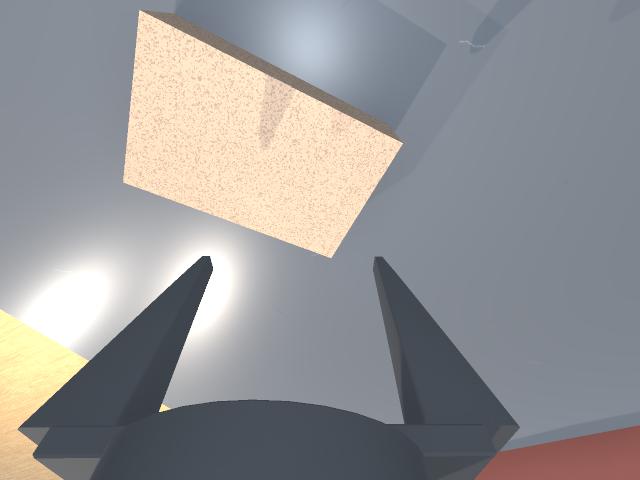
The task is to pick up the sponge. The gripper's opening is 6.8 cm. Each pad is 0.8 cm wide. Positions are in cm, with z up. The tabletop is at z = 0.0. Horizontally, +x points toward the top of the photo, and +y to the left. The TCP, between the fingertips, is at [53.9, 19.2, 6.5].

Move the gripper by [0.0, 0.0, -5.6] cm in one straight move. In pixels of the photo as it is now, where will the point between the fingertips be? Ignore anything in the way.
[299, 200]

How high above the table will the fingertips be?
0.9 cm

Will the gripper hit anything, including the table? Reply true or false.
true

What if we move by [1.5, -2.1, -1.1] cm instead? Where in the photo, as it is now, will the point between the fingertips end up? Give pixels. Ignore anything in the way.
[342, 219]

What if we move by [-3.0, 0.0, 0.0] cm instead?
[296, 311]

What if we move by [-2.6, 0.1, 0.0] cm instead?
[292, 305]

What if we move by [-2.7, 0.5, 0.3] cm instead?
[285, 311]
